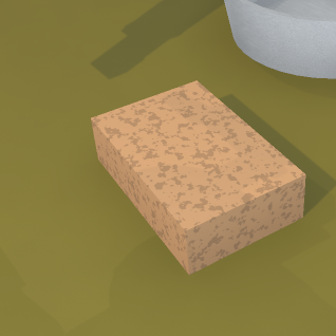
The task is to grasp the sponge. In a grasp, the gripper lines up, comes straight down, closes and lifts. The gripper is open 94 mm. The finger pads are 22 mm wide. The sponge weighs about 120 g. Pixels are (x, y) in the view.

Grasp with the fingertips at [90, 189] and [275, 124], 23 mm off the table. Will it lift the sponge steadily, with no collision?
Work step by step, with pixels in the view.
Way in: clear.
The fingers overlap it by 3 mm from their tips.
Width at the pads: 60 mm
Once gripped, the pads press on it head-on.
Weight: about 120 g
Center of mass: [193, 166], 3 mm horizontally from the middle of where it's gripped
The pads can hold that.
Answer: Yes
